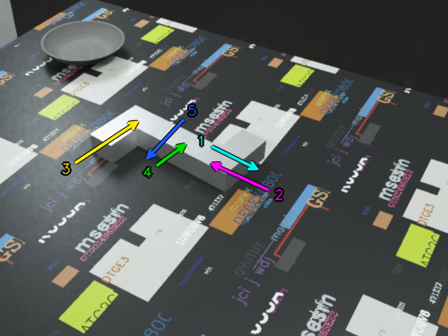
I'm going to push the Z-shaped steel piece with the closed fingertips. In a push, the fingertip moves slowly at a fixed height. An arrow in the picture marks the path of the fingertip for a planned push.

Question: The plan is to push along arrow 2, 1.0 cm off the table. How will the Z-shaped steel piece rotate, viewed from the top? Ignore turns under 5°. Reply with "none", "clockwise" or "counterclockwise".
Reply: none
